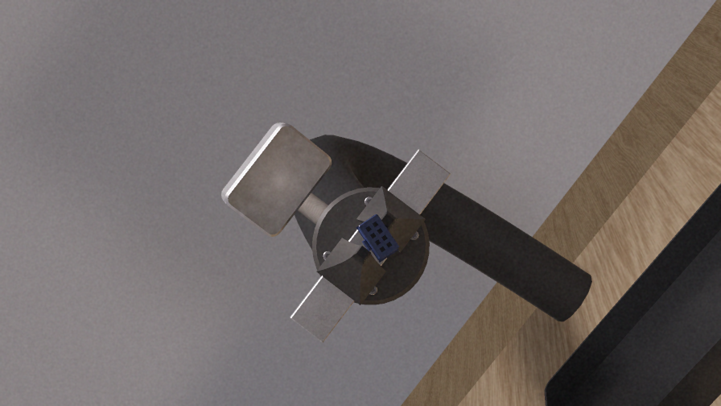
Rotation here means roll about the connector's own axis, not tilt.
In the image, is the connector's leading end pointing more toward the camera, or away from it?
toward
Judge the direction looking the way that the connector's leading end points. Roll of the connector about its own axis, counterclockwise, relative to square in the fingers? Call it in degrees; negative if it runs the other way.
19
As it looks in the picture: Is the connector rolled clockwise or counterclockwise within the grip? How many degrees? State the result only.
clockwise, 19°
